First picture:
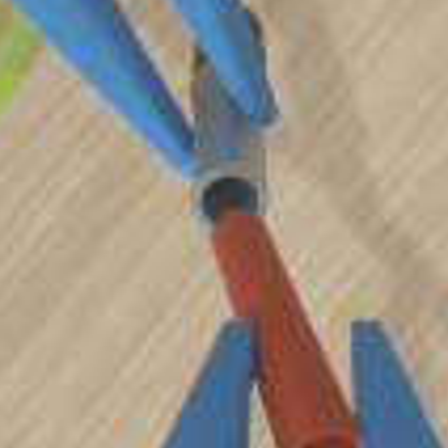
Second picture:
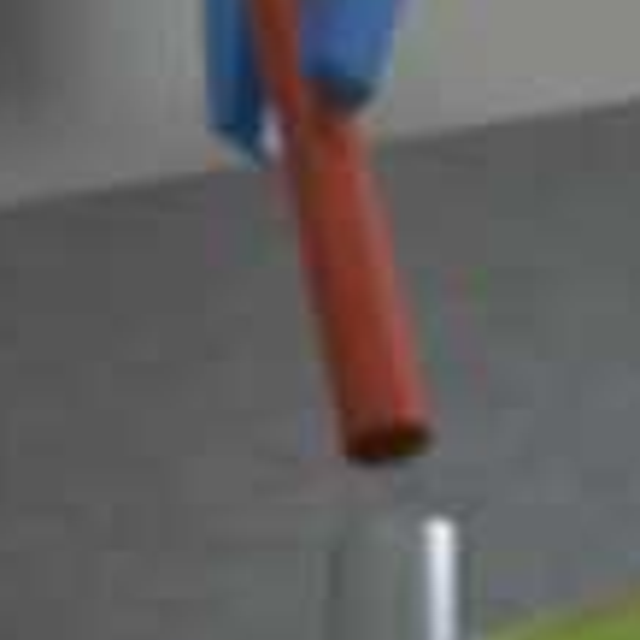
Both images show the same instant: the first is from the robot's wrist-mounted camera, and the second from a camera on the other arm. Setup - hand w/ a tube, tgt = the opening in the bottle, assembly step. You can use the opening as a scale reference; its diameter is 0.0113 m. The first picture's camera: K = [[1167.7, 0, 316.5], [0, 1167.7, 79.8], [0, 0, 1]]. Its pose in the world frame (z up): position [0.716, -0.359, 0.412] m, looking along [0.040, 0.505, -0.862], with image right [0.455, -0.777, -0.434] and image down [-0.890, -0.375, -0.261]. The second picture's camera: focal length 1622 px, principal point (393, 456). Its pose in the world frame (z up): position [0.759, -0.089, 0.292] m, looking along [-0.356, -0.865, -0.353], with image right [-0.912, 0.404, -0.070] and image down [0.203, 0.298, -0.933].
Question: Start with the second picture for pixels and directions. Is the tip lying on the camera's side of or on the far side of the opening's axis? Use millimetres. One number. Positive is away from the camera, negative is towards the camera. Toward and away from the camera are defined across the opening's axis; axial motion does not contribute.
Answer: +1.4
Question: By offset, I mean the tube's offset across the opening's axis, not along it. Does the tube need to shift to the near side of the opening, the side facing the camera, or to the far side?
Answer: near
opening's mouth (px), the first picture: (229, 202)
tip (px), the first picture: (239, 235)
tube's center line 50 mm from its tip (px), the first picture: (289, 366)
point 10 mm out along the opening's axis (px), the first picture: (229, 227)
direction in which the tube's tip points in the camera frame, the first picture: [-0.21, -0.25, 0.95]
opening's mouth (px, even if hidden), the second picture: (397, 541)
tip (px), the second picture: (387, 445)
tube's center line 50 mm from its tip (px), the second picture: (313, 106)
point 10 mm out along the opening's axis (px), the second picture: (397, 460)
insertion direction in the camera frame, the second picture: [0.01, 0.89, -0.45]
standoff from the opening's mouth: 12.6 mm
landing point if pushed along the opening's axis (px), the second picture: (388, 547)
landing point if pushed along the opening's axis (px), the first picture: (238, 203)
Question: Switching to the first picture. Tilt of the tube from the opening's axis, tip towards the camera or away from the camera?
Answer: away
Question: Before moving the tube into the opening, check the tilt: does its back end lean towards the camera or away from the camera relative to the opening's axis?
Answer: towards
